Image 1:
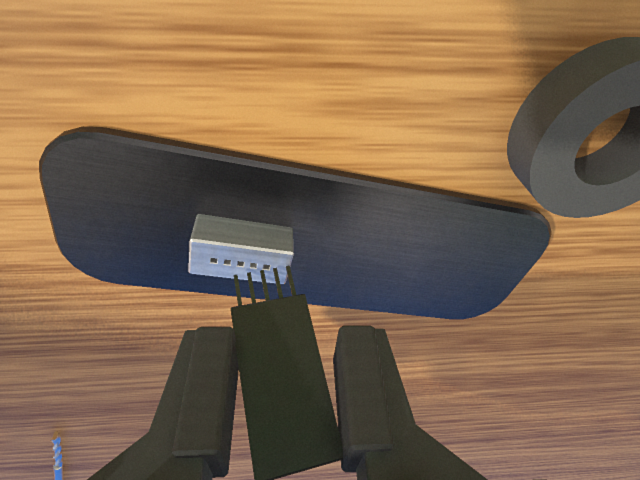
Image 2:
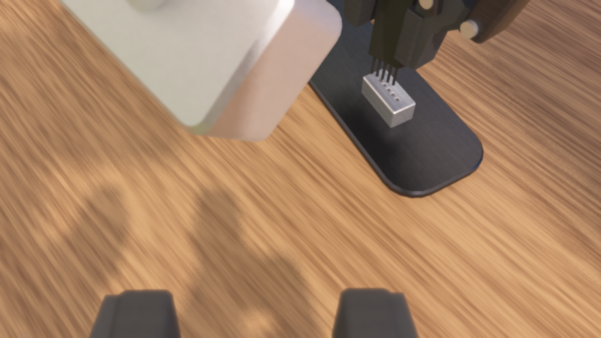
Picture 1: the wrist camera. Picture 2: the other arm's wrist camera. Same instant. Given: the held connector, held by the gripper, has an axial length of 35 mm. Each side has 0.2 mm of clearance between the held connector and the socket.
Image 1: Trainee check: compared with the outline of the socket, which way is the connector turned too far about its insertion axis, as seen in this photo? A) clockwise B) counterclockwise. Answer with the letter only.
B
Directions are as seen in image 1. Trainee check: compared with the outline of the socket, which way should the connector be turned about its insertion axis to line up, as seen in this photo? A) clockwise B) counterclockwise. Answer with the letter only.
A
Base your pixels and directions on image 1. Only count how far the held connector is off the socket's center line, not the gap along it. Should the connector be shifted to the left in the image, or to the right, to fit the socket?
It should be shifted to the left.
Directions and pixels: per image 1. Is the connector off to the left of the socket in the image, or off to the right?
It's off to the right.
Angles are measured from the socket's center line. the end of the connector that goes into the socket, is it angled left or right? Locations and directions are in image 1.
left
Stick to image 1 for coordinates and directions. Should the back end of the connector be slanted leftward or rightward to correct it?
It should be slanted leftward.
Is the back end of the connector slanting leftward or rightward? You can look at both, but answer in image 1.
It slants rightward.
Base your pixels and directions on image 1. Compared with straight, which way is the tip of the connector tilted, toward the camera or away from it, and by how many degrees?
Toward the camera, 16°
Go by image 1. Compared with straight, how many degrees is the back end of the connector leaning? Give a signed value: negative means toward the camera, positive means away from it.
+16°
